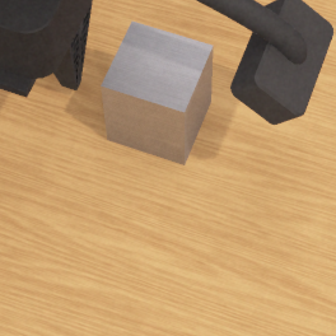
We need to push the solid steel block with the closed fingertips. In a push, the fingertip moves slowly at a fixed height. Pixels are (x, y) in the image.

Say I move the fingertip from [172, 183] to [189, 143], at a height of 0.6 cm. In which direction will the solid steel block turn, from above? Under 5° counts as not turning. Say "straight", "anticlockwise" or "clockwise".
anticlockwise
